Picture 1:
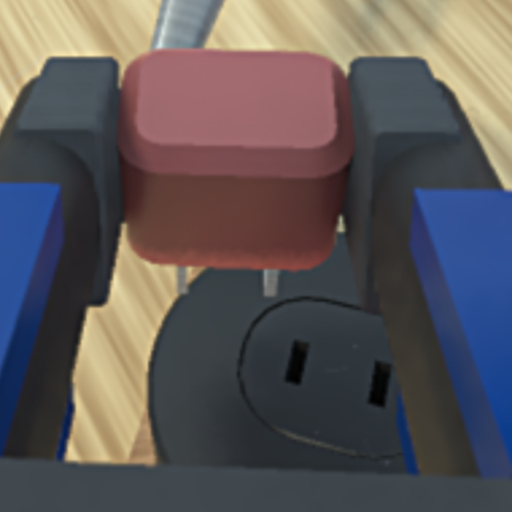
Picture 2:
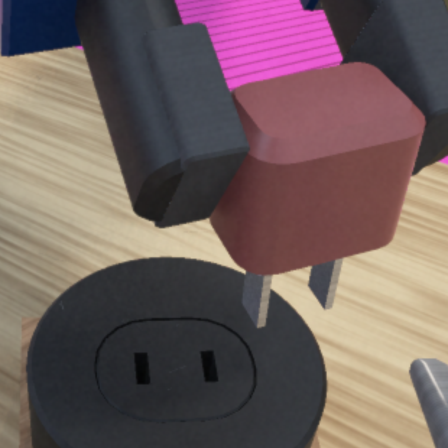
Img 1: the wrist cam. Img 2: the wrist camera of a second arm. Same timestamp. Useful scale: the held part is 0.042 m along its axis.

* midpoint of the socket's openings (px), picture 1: (338, 372)
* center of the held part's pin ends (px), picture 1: (225, 276)
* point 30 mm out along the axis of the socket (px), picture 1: (353, 264)
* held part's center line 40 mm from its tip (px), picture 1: (234, 106)
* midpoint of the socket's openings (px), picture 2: (175, 367)
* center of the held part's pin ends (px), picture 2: (286, 306)
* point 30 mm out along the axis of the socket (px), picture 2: (190, 254)
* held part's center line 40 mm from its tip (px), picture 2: (320, 109)
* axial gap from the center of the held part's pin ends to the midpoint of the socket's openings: 17.6 mm
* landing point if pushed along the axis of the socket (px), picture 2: (270, 368)
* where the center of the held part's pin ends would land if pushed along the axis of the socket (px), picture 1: (227, 337)
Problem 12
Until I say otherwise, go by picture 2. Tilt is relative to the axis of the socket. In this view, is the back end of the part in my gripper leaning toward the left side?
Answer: Yes
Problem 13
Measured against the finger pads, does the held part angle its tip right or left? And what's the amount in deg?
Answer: right, 2 degrees
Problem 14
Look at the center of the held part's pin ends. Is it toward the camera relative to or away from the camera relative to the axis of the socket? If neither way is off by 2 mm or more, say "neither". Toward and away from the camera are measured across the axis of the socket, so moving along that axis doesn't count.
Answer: away
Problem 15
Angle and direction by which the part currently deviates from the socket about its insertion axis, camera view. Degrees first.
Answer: 15° counterclockwise
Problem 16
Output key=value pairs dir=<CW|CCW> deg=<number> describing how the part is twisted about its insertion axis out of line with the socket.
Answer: dir=CCW deg=15
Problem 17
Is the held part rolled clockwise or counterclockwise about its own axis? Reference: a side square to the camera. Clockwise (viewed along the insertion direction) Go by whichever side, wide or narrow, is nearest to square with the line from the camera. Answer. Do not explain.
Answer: counterclockwise
